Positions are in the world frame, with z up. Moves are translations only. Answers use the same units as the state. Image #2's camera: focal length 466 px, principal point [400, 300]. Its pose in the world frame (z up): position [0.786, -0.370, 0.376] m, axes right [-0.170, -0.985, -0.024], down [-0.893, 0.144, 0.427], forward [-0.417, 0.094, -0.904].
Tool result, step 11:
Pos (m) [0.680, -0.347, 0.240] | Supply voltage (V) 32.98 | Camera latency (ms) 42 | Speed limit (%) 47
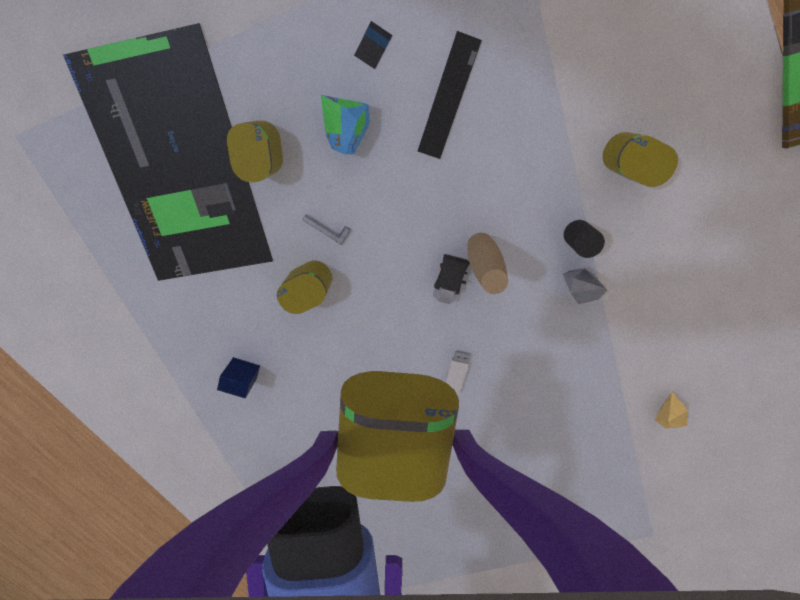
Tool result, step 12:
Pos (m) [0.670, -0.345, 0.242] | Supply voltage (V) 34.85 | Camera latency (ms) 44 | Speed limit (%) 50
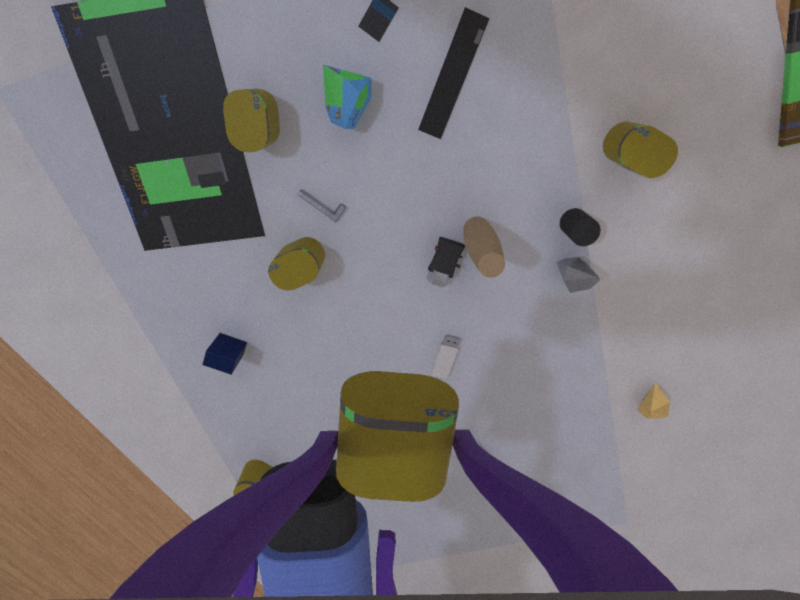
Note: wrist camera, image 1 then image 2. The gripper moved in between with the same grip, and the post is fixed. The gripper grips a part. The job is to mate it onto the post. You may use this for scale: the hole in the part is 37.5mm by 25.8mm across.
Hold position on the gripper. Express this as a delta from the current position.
[0.000, 0.000, 0.000]

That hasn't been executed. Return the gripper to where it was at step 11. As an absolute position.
[0.680, -0.347, 0.240]

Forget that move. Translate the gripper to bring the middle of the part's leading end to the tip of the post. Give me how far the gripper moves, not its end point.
[0.002, 0.032, 0.003]
